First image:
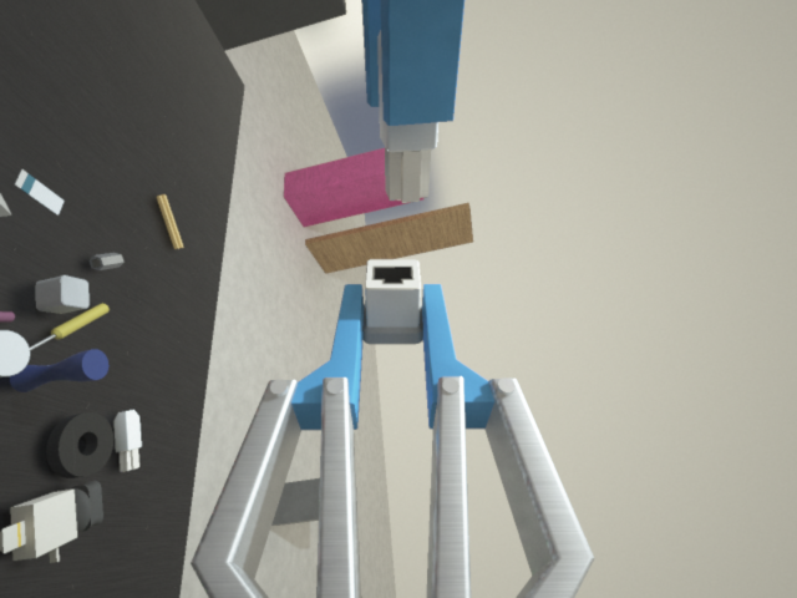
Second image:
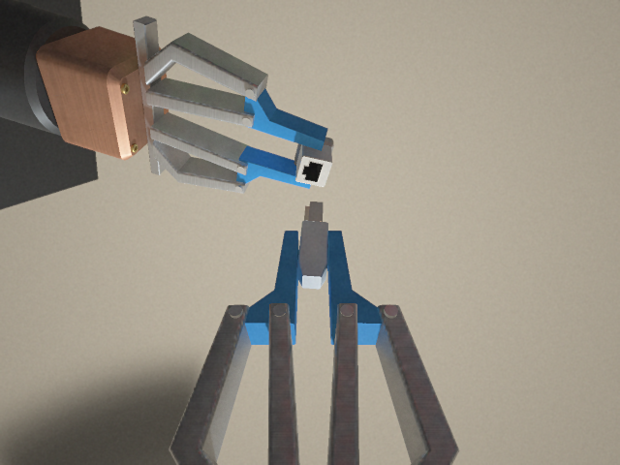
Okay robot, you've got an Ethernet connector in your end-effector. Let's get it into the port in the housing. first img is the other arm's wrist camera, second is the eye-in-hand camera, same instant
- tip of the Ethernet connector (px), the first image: (406, 194)
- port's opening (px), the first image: (392, 273)
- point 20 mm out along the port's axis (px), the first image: (392, 217)
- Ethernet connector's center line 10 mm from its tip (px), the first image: (407, 161)
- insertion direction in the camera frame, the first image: [-0.01, 0.80, 0.60]
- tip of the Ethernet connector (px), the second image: (316, 210)
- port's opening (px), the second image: (313, 172)
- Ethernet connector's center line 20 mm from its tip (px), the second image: (314, 238)
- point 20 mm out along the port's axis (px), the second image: (313, 195)
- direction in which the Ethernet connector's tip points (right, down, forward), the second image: [0.05, -0.71, 0.70]
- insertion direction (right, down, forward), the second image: [0.01, -0.72, 0.70]
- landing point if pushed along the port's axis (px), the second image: (315, 178)
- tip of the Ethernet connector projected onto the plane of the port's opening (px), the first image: (405, 269)
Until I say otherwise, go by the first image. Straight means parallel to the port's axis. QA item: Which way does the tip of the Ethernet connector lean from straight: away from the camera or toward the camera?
The tip leans 3° away from the camera.
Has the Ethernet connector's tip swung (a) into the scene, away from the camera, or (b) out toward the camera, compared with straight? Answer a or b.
a
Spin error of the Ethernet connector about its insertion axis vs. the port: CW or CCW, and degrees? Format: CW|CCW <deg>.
CCW 12
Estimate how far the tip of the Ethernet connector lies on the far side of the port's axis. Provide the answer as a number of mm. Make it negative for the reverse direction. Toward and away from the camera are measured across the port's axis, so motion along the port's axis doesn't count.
2
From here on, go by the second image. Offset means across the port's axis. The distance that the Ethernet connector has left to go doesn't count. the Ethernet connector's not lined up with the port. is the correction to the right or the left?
to the left
